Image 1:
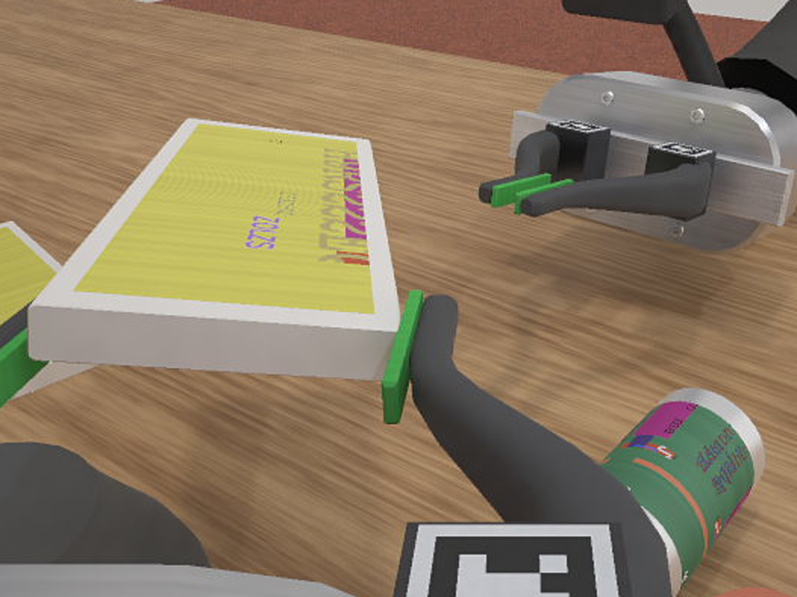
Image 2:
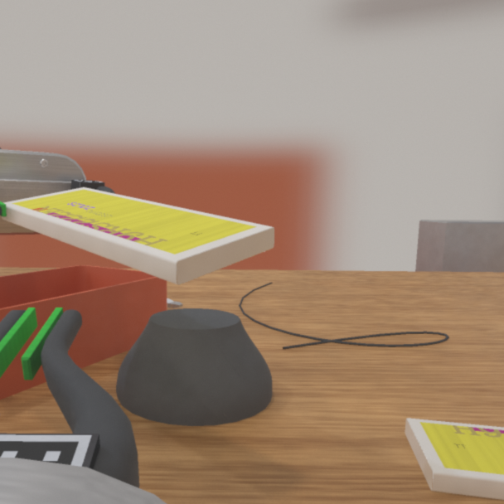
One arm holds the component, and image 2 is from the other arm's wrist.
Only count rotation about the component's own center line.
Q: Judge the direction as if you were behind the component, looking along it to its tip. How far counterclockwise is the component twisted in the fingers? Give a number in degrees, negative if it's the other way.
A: -9.9

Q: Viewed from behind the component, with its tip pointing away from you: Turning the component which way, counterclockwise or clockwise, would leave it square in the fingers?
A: counterclockwise

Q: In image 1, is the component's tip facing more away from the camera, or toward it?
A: away
